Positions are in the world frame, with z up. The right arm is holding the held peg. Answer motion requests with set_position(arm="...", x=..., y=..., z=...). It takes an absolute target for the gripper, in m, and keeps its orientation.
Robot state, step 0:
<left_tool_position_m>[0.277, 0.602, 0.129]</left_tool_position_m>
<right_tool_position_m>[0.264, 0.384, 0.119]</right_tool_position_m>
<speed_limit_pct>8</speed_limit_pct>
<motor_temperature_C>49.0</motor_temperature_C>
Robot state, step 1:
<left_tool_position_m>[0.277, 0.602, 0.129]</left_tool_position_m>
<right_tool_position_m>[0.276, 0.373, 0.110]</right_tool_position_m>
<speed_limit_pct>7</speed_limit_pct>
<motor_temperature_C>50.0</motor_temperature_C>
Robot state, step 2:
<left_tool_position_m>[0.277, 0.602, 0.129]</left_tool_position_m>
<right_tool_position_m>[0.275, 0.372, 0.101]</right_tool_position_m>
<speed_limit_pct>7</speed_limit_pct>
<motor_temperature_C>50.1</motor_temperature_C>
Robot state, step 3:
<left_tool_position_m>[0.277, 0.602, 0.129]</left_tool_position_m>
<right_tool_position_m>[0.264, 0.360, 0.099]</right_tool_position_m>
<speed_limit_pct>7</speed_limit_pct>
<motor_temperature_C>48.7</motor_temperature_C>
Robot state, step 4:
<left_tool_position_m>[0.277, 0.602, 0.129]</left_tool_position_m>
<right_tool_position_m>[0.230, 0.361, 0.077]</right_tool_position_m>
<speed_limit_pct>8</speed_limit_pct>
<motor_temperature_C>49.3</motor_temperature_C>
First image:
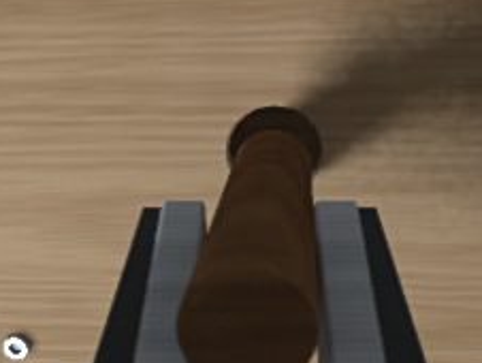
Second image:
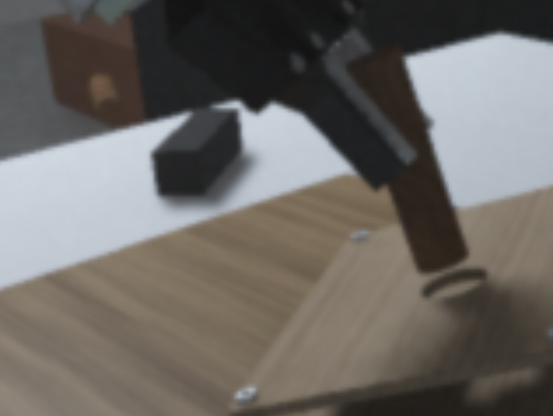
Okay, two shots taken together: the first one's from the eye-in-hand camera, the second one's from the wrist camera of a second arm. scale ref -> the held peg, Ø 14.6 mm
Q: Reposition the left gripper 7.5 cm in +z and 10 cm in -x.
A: set_position(arm="left", x=0.177, y=0.602, z=0.204)
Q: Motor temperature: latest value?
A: 49.3 C
